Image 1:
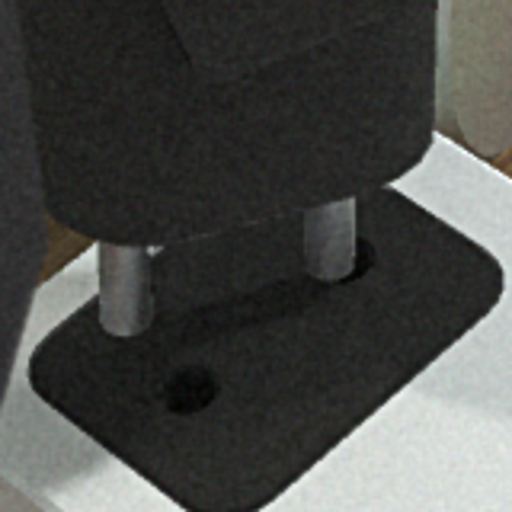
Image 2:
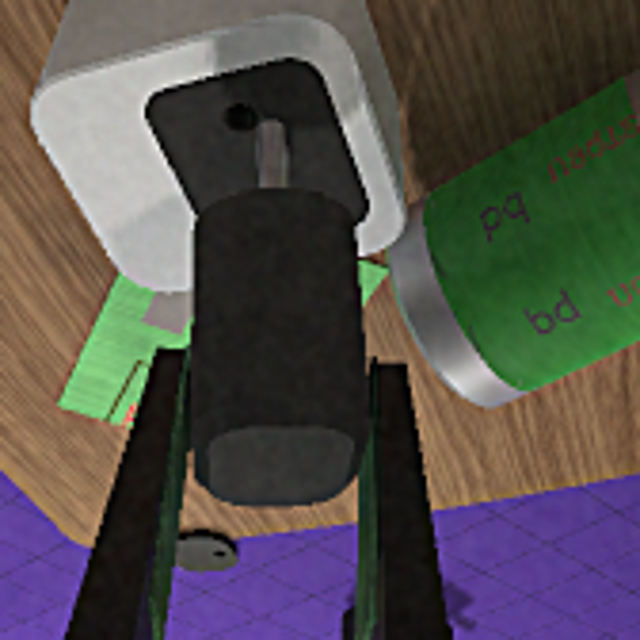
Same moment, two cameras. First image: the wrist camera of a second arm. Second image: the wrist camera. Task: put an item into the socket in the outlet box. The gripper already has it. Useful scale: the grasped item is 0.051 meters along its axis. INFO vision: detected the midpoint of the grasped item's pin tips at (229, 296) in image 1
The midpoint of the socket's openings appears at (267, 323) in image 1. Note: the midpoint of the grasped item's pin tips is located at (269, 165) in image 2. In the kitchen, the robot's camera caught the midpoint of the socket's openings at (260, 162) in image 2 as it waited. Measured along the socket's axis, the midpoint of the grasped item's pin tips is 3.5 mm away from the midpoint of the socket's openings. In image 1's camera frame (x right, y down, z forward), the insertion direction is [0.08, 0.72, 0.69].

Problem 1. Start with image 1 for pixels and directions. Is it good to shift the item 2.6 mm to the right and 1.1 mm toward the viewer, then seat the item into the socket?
No. Swing the item's back end 10 degrees to the left and 7 degrees toward the viewer, pivoting on its leading end. Turn it 20 degrees anticlockwise, as seen from its back end. Then make that move, and push it straight in.

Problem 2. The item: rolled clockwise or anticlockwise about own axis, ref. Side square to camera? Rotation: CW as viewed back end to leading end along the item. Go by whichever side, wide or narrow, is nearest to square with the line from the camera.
anticlockwise

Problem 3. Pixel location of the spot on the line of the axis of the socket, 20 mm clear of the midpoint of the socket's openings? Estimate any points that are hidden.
(228, 170)

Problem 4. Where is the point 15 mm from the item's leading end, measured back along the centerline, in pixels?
(226, 160)

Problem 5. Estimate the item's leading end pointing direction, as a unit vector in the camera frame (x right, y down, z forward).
[-0.06, 0.82, 0.56]

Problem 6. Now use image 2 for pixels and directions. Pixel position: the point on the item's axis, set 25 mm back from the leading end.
(274, 302)

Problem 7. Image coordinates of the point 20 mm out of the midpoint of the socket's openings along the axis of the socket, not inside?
(252, 249)

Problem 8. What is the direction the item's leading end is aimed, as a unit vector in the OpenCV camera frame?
[0.02, -0.82, 0.57]

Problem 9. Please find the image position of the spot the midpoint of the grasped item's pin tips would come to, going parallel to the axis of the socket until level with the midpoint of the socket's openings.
(270, 151)

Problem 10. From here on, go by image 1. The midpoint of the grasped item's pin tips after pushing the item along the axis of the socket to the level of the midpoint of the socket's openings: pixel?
(236, 321)

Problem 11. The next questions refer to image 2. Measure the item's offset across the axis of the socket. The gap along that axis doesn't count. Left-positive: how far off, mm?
-1.5 mm

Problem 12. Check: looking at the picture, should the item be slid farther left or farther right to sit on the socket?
Farther left
